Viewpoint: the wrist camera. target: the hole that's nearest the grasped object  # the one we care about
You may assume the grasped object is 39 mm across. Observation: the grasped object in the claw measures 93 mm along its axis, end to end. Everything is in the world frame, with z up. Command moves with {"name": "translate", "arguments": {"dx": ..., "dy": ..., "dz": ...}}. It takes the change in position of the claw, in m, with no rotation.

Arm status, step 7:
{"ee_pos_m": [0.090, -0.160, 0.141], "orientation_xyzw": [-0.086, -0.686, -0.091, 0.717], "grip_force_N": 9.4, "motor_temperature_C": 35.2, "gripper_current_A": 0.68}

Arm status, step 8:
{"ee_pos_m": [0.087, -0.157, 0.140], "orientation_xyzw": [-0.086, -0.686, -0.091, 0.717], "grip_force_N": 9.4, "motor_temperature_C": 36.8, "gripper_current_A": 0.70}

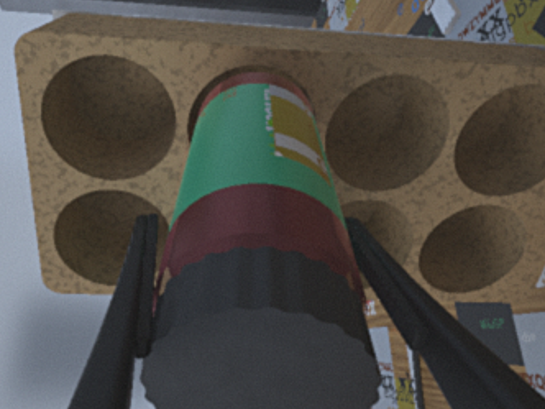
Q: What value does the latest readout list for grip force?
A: 9.4 N
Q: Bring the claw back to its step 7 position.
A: {"name": "translate", "arguments": {"dx": 0.003, "dy": -0.003, "dz": 0.001}}
